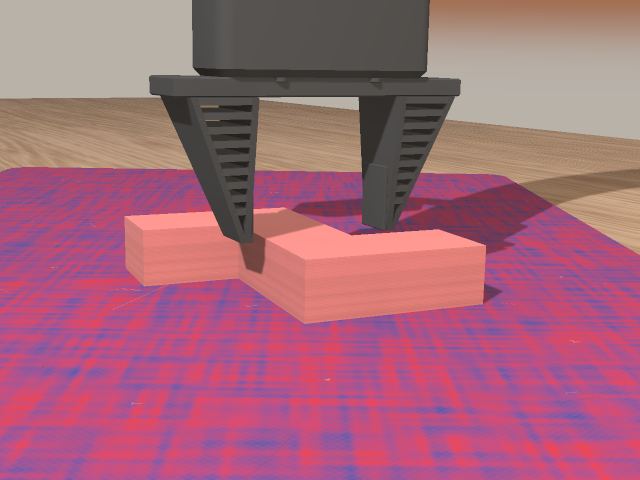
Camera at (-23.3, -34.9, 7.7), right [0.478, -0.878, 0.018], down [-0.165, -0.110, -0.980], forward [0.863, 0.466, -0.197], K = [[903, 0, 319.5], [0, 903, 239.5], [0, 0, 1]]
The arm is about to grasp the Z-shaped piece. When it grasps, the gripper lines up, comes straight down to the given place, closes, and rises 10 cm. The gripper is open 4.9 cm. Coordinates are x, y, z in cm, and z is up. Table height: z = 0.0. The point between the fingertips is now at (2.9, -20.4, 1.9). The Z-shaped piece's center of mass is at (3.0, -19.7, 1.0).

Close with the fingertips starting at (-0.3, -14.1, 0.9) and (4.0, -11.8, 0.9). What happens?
It slips out as the fingers close.
